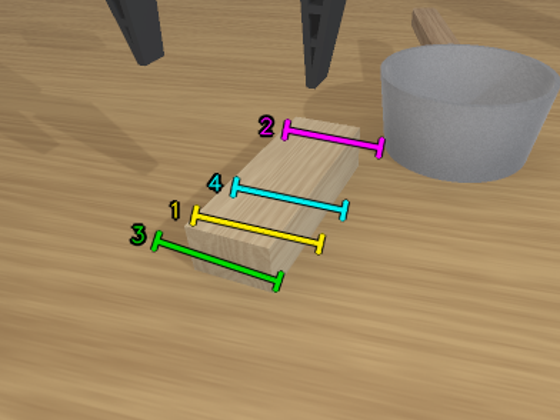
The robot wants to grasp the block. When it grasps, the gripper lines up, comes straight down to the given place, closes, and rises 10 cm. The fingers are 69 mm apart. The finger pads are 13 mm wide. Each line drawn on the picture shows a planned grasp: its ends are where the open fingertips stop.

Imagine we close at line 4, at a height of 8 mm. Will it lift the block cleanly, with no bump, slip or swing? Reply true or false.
true
